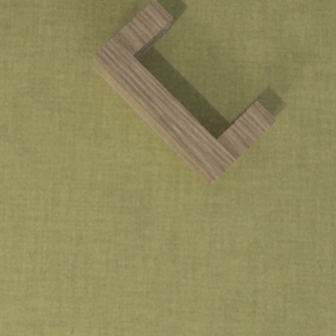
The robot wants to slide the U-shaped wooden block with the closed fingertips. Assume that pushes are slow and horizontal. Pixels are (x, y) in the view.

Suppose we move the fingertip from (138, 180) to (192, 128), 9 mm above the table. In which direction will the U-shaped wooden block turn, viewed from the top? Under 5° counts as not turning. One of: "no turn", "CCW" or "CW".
CCW
